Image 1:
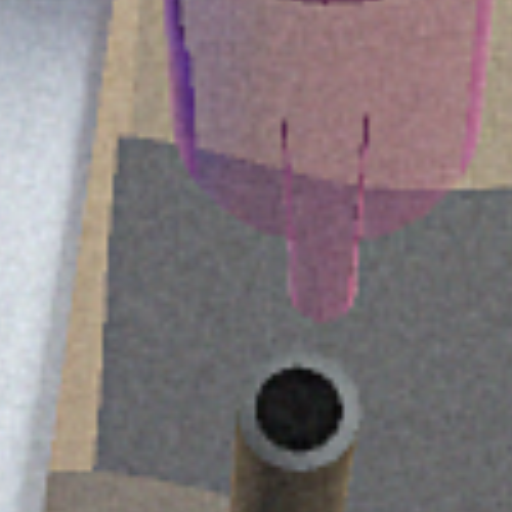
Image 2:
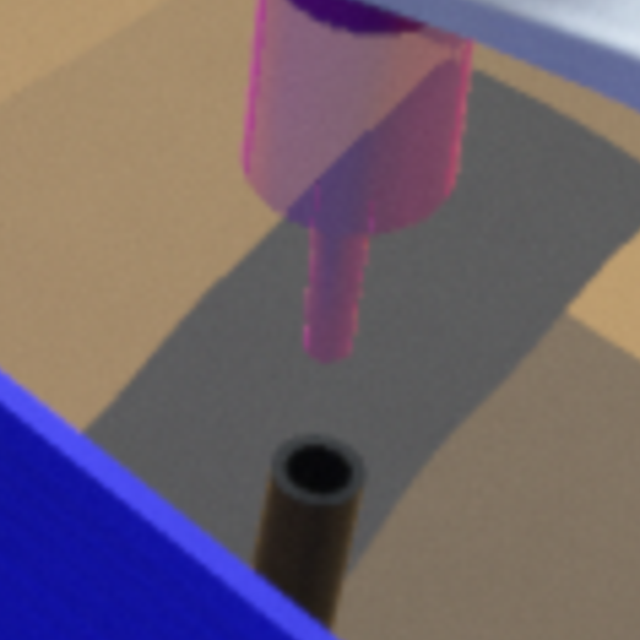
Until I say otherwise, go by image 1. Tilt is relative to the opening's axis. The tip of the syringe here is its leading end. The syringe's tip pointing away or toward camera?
toward

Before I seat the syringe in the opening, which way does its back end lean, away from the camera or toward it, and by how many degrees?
Away from the camera, by 2 degrees.

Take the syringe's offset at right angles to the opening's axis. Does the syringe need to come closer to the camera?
Yes.

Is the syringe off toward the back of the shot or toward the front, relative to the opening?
Toward the back

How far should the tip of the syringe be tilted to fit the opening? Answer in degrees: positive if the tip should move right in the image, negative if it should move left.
-3°

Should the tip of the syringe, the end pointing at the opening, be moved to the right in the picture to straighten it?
No

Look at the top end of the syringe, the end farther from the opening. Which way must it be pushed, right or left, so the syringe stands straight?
Right
